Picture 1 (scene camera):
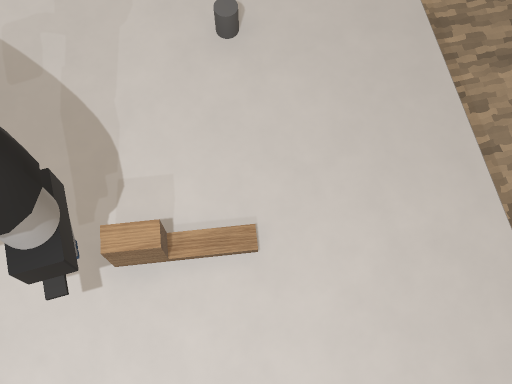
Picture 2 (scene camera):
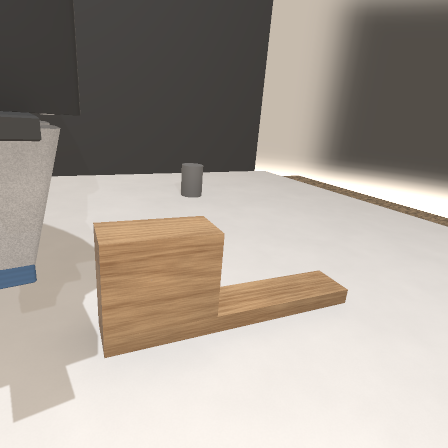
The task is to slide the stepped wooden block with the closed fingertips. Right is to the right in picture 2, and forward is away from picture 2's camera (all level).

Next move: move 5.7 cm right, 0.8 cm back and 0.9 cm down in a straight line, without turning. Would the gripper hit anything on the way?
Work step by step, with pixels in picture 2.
Path of the gripper's tip: (11, 276) to (135, 312)
Height above the table: 4.7 cm to 3.9 cm
After 3.1 cm, a finger hits the stepped wooden block at (99, 245).
Answer: Yes
